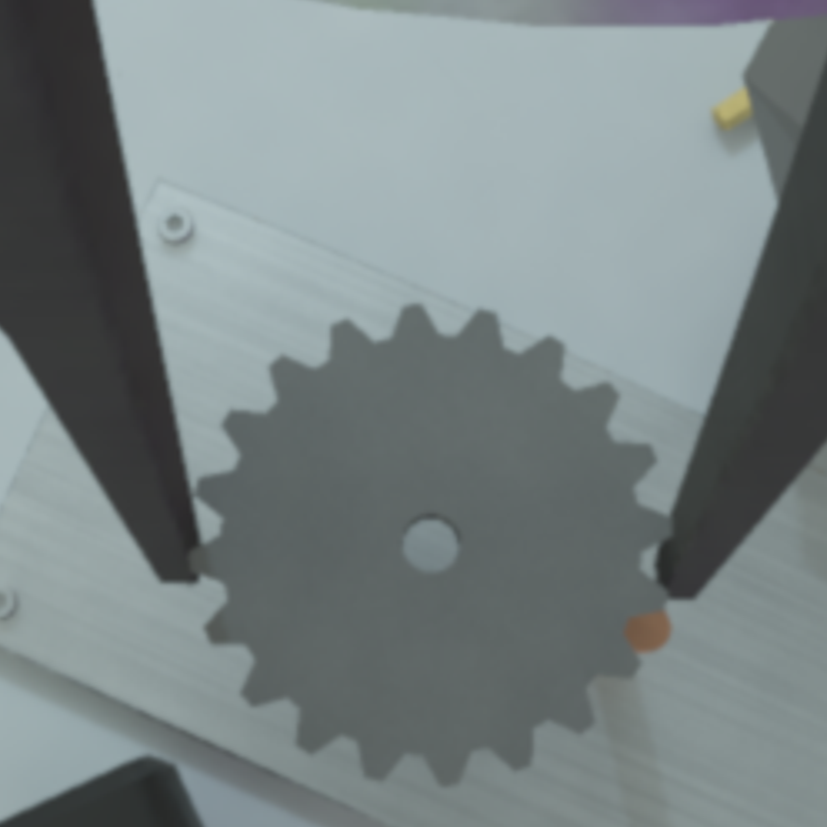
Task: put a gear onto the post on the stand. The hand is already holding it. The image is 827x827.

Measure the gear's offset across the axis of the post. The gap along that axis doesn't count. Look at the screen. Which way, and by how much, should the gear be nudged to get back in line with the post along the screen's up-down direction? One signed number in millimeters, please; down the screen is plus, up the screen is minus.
+8 mm

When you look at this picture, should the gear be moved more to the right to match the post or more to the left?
right

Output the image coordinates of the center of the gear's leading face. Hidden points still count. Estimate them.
(430,547)

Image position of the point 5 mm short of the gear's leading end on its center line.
(431,544)

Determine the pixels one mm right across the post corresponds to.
9.2

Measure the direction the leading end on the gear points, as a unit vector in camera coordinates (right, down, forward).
[0.03, -0.01, 1.00]

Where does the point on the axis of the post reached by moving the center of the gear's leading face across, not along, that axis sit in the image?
(660,624)

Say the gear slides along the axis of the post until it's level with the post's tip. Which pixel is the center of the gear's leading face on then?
(428,553)

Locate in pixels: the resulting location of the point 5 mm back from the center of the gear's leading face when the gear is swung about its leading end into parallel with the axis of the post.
(431,542)

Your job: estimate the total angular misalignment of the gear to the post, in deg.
2

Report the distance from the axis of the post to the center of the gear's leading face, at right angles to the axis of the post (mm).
25
